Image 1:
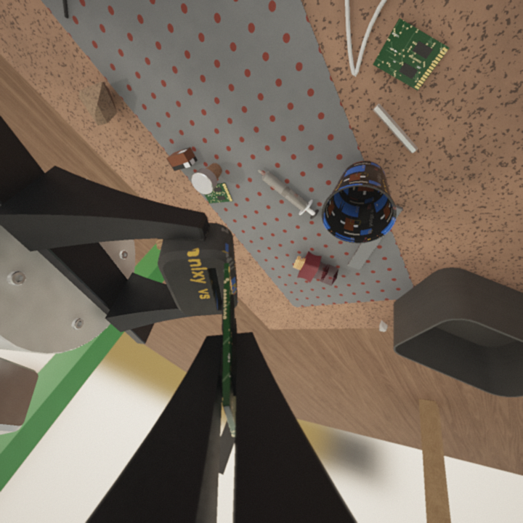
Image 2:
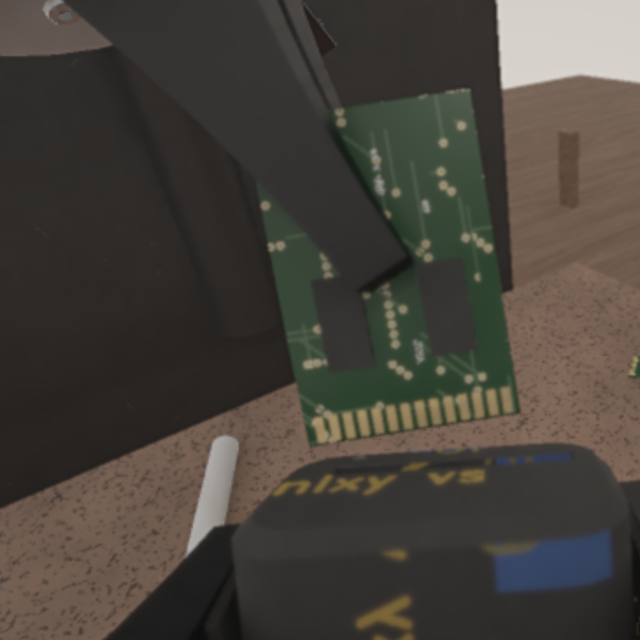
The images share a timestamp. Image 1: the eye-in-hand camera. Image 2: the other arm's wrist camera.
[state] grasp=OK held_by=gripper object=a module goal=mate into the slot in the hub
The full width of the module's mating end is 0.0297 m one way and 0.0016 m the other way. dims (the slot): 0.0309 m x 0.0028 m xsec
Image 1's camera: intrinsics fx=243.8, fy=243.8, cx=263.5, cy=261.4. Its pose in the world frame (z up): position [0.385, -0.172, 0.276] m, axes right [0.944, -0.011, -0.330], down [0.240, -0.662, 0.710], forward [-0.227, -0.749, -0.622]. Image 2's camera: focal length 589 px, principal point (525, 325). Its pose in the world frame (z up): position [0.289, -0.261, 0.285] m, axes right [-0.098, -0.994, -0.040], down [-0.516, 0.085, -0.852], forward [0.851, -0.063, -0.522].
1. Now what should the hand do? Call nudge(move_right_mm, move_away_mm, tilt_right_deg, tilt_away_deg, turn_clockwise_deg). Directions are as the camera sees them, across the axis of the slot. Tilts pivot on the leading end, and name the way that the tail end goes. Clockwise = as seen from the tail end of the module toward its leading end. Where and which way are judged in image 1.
nudge(-5.1, 6.2, 0, 6, 0)
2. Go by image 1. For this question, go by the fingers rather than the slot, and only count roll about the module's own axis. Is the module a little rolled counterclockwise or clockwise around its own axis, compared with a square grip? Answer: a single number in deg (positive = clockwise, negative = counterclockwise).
0
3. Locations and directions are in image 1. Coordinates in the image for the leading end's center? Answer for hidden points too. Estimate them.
(229, 290)
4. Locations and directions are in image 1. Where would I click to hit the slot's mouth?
(216, 292)
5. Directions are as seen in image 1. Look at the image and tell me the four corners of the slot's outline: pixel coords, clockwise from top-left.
(207, 268), (215, 268), (223, 310), (217, 311)
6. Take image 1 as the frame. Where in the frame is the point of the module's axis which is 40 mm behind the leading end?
(231, 406)
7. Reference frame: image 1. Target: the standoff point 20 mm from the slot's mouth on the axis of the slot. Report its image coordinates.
(215, 339)
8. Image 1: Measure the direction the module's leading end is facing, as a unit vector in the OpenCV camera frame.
[-0.11, -0.69, 0.71]
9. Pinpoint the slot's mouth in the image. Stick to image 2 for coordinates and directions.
(454, 462)
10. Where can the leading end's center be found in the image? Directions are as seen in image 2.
(416, 428)
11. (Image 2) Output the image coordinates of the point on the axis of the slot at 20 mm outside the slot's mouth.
(443, 311)
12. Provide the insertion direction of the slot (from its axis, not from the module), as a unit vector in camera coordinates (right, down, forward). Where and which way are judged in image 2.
[0.05, 0.99, 0.11]
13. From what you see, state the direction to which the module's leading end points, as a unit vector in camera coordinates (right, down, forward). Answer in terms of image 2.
[0.15, 0.98, 0.11]
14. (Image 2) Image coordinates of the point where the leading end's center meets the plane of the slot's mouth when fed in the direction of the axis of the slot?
(418, 451)
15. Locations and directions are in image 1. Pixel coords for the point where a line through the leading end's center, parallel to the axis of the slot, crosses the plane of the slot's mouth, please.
(229, 283)
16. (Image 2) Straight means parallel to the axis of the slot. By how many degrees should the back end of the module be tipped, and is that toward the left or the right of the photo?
6°, toward the right.
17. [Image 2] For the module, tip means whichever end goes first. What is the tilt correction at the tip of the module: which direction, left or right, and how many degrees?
Left, 6°
